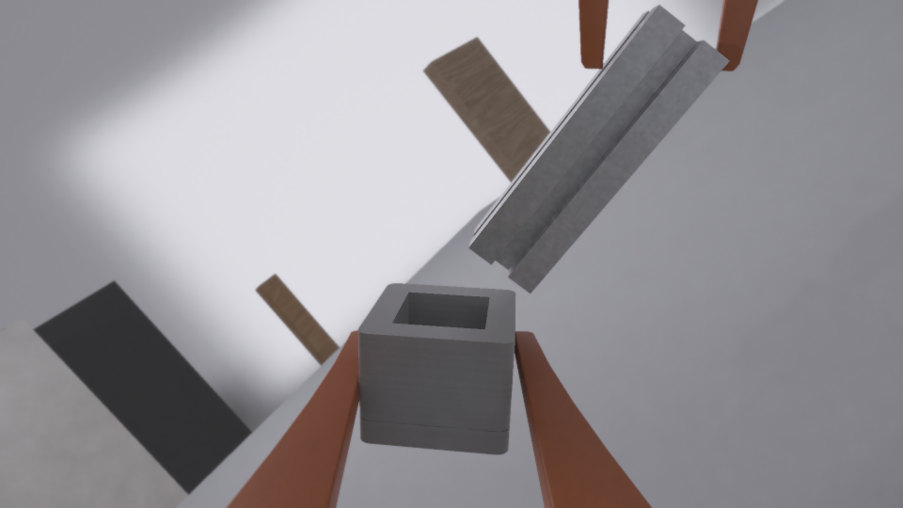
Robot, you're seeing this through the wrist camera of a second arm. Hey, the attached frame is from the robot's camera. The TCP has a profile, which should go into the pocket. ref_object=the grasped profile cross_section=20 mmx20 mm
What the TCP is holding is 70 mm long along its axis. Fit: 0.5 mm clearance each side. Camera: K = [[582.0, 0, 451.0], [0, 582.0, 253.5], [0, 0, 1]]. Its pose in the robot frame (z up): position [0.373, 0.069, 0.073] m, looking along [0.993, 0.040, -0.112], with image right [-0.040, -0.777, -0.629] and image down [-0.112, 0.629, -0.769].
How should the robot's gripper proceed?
Tilt the profile's tail end 34 degrees to the left and 4 degrees away from the viewer, pivoting on its leading end. Shift the profile 1.4 cm to the left and 2.3 cm toward the viewer. Then slide it straight in.
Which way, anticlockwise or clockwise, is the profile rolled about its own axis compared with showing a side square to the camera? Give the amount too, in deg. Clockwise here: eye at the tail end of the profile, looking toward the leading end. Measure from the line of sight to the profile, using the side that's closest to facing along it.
anticlockwise, 9 degrees
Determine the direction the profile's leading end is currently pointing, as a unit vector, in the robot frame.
[0.24, 0.94, -0.25]
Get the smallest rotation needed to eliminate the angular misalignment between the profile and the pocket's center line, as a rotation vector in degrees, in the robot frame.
[-34, 9, 0]
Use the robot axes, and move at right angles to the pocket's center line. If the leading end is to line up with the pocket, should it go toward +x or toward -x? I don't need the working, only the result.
-x
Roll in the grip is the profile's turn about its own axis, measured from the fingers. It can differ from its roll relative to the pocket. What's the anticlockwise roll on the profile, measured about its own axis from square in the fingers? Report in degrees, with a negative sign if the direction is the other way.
13
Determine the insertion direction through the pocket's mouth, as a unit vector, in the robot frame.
[0.16, 0.64, -0.75]
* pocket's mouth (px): [443, 309]
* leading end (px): [501, 259]
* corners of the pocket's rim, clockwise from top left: [408, 292], [489, 297], [485, 329], [391, 323]
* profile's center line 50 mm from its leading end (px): [624, 107]
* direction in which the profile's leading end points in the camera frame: [-0.58, 0.75, 0.31]
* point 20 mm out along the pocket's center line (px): [445, 228]
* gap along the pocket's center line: 0.6 cm
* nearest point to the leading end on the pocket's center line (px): [444, 283]
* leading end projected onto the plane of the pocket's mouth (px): [500, 281]
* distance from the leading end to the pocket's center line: 2.7 cm
